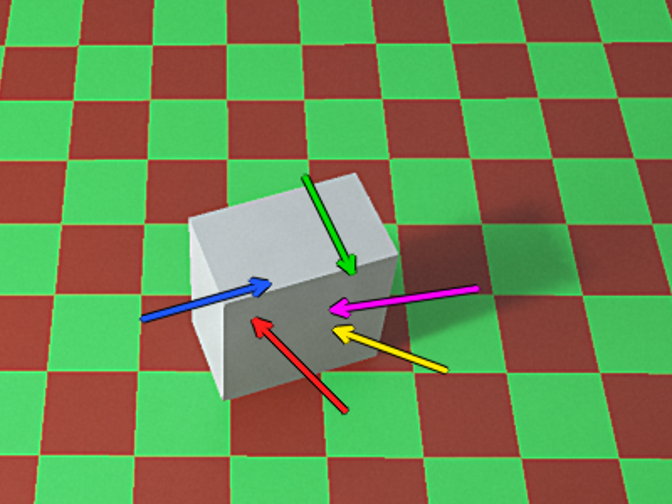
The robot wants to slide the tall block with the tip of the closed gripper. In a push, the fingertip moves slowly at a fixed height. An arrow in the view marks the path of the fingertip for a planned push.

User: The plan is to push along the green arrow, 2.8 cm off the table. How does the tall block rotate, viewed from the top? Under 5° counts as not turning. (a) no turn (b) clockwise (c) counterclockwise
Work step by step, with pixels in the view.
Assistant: The push goes from [305, 177] to [352, 271].
In the view, it goes mostly down.
The center of mass is at [287, 290]. Projected to the push's height, it's at [286, 295].
The push's line passes right of the center of mass.
Pushing down, right of the center of mass, turns it clockwise.
Answer: b
